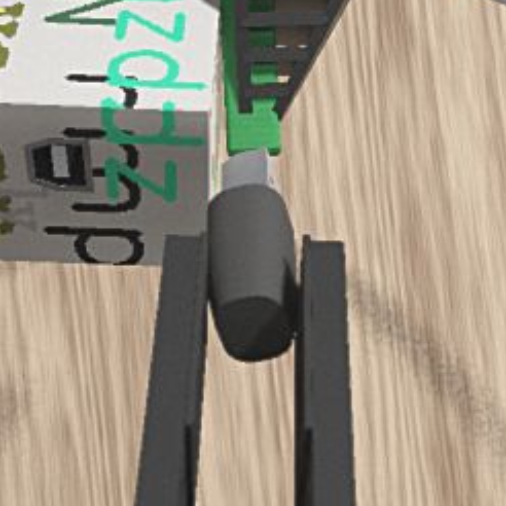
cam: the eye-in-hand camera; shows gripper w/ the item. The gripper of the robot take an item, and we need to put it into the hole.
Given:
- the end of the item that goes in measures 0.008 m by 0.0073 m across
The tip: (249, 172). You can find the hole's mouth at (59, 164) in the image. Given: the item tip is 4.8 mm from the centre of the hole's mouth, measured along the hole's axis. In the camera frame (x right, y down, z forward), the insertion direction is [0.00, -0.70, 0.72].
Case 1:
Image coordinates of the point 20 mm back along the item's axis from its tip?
(251, 257)
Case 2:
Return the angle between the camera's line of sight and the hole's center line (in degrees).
42.0
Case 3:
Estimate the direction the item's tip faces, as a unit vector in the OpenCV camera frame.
[-0.05, -0.62, 0.79]
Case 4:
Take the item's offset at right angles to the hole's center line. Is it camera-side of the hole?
Yes.
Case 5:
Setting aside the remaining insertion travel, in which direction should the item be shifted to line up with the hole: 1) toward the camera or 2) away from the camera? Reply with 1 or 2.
2
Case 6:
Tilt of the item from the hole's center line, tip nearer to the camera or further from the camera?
Further
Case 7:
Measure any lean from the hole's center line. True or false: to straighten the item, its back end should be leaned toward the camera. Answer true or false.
false
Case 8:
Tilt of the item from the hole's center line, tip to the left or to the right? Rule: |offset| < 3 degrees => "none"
none
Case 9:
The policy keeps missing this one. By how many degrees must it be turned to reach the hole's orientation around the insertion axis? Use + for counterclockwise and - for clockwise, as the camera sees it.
-17.2°
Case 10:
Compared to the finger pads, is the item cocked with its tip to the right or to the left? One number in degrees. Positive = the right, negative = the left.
-2.3
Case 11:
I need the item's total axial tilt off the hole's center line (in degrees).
6.5
